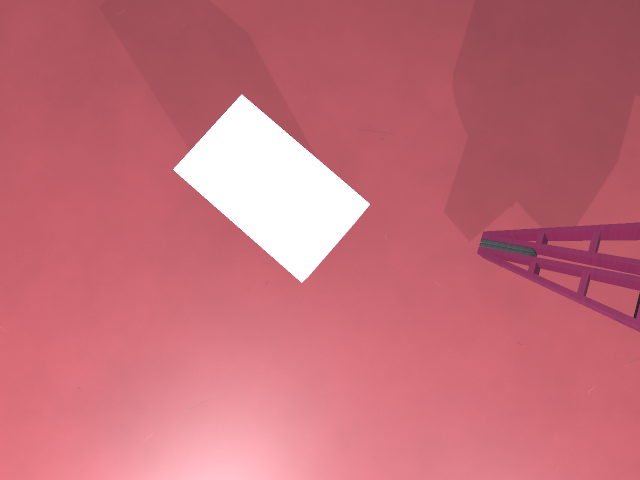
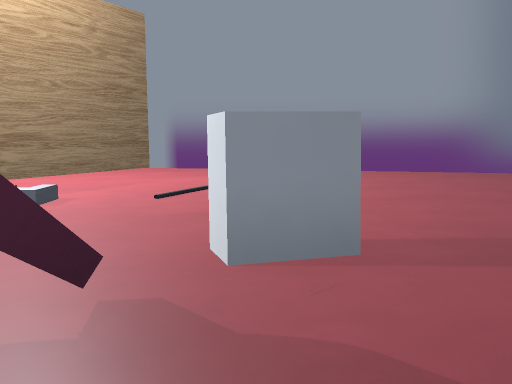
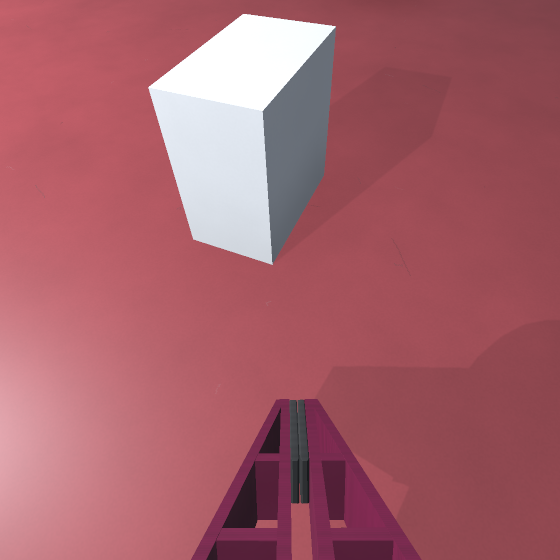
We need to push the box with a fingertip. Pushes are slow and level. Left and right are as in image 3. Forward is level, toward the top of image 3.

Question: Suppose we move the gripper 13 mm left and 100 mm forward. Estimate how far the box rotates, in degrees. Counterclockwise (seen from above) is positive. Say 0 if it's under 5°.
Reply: 0

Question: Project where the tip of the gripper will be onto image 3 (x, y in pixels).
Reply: (262, 194)

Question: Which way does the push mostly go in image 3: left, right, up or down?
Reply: up

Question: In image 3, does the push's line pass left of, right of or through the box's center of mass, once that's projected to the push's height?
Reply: Through it

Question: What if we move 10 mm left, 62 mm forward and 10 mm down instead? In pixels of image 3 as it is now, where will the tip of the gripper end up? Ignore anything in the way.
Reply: (268, 272)
